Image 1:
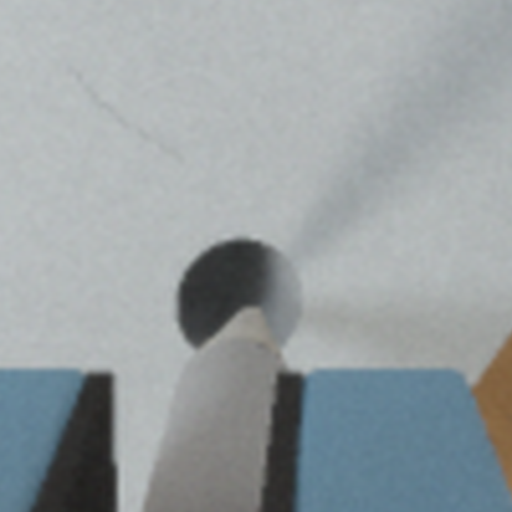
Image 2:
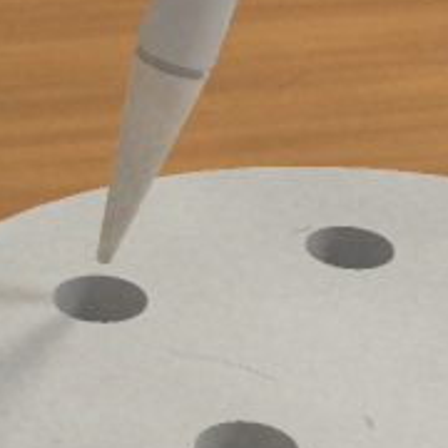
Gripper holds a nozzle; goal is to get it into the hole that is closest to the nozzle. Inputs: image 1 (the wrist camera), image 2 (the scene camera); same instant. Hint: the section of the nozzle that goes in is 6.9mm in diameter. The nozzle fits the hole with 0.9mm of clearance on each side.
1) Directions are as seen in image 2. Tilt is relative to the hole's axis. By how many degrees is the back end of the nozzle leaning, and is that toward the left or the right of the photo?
14.2°, toward the right.

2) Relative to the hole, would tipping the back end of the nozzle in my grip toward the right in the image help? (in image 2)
No

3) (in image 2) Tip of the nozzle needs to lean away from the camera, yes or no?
Yes

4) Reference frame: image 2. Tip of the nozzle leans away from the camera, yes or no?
No
